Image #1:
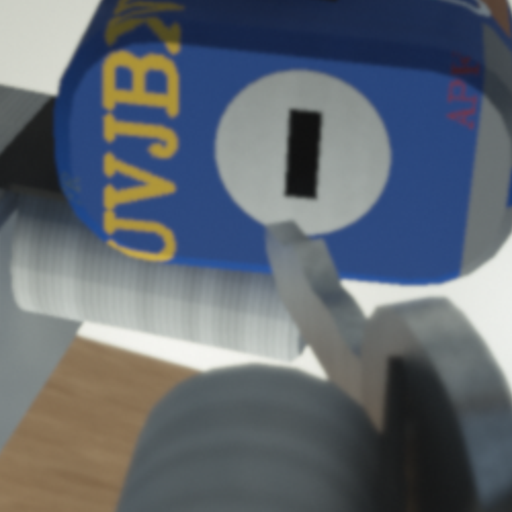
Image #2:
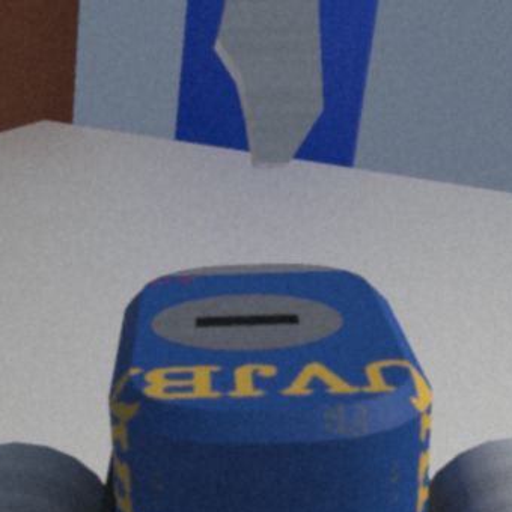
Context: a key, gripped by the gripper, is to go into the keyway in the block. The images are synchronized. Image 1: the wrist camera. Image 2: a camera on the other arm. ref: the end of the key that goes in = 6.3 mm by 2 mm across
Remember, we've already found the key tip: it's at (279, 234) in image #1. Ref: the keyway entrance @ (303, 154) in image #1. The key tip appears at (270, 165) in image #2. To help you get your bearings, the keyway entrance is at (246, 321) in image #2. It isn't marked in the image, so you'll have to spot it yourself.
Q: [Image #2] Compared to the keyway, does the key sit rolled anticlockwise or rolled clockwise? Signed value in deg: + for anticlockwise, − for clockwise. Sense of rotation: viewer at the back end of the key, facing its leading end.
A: 7

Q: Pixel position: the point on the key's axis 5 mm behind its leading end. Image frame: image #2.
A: (266, 79)

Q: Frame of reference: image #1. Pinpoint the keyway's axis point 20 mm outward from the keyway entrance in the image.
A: (281, 284)

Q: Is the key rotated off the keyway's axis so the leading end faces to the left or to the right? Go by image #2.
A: Right

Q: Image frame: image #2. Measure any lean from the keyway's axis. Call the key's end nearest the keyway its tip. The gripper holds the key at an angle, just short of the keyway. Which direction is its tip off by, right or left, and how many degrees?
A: Right, 2 degrees

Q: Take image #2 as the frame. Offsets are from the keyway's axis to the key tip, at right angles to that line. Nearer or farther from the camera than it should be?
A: nearer

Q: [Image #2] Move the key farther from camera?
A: Yes

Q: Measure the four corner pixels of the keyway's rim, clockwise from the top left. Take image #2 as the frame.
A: (194, 317), (297, 314), (300, 324), (194, 328)

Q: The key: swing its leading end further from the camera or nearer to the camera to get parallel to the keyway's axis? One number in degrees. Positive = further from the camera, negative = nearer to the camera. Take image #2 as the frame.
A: 20

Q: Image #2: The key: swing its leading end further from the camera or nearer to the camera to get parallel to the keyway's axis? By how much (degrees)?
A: Further, 20°

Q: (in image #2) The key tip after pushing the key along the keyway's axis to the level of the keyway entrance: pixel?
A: (272, 324)

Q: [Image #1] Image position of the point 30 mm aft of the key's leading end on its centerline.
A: (430, 474)

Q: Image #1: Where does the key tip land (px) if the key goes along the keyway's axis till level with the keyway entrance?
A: (290, 174)
